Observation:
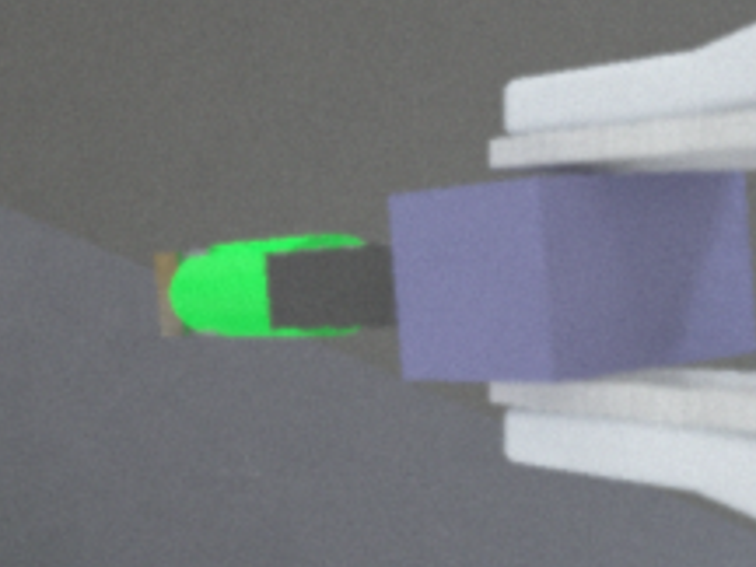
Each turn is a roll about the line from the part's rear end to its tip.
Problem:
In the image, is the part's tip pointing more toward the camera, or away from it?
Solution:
away
